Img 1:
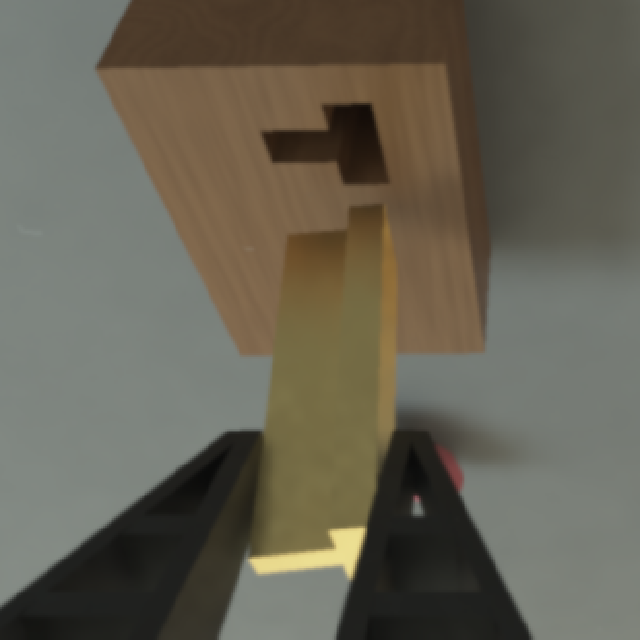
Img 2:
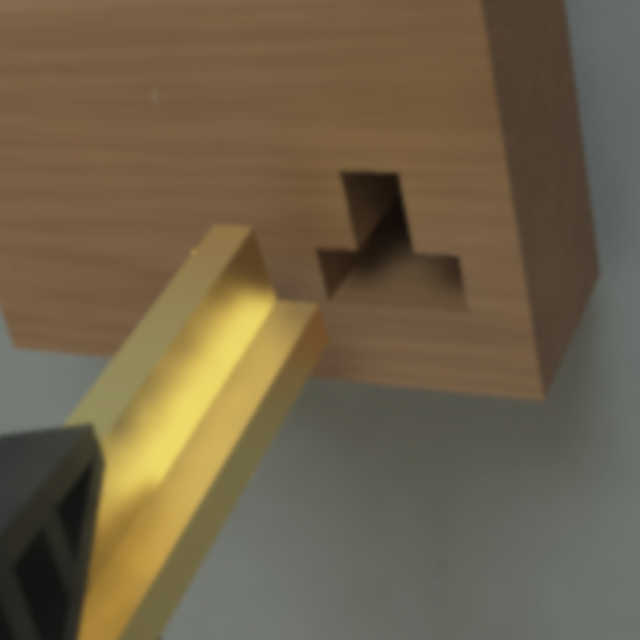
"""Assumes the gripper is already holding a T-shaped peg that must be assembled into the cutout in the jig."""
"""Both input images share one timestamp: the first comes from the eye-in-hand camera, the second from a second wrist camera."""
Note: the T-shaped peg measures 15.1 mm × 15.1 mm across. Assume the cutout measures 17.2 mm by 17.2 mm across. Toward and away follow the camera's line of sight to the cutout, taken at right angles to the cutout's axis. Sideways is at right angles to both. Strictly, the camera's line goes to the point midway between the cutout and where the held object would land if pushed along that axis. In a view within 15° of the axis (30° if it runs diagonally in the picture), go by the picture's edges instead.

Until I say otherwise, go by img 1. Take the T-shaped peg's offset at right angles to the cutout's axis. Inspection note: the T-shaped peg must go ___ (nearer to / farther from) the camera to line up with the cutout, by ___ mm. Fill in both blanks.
Nearer to, 12 mm
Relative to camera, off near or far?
Far
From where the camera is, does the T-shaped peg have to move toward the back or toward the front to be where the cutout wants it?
front
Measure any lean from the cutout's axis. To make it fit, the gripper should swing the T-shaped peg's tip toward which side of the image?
Right
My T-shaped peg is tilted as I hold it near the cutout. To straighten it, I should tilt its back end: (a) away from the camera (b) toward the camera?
a
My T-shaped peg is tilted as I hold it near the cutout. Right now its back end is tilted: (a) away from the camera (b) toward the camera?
b
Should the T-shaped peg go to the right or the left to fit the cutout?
It should go to the left.
